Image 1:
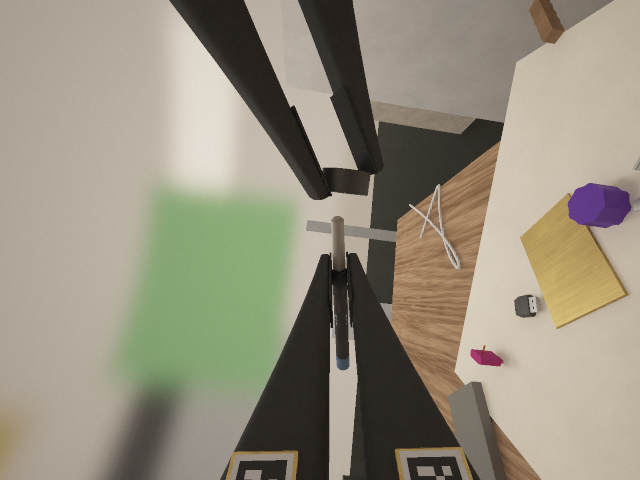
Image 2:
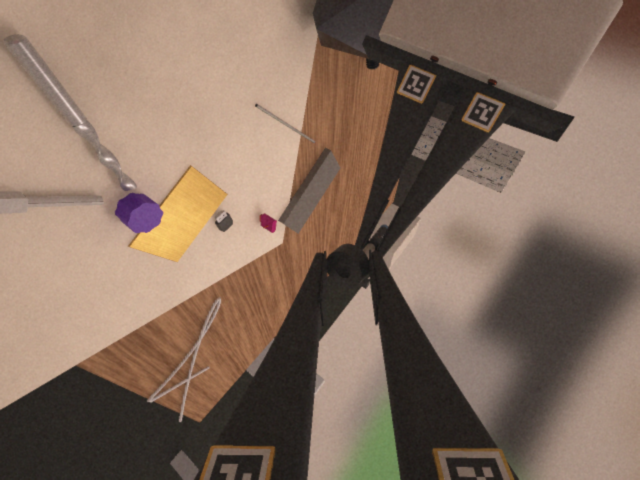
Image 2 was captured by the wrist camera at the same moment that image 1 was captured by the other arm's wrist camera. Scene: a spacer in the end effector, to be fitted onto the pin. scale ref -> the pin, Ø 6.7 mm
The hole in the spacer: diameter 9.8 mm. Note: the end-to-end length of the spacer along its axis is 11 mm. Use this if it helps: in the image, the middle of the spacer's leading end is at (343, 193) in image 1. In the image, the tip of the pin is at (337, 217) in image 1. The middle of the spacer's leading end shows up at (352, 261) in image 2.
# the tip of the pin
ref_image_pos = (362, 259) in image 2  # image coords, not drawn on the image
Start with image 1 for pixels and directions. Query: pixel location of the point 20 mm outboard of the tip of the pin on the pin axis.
(335, 179)
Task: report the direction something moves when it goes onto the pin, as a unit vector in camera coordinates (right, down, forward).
[0.04, 0.90, 0.44]
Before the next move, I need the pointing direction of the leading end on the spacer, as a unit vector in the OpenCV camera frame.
[-0.12, 0.99, 0.12]
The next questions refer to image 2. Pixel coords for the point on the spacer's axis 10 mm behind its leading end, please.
(343, 269)
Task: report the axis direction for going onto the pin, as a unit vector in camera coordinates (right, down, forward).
[0.30, -0.20, 0.93]
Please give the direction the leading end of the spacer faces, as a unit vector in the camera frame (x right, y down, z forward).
[0.55, -0.39, 0.74]
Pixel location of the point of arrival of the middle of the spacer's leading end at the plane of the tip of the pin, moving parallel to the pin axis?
(357, 255)
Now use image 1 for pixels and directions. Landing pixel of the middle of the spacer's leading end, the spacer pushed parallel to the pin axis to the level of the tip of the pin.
(344, 217)
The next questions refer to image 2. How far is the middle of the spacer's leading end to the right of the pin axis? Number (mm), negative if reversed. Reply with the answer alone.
-3.0
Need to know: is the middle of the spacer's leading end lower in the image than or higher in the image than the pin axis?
Higher
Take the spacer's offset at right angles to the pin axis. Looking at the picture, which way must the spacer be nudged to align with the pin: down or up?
Down
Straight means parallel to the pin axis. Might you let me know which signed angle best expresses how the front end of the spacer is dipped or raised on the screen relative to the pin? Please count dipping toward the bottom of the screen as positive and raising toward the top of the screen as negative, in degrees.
-13.2°
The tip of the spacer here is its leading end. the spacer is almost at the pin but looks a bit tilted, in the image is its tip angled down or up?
its tip is angled up.
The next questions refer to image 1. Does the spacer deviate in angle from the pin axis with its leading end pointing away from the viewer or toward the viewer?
Toward
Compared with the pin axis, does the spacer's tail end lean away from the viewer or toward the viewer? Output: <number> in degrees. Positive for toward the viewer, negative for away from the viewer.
-19.4
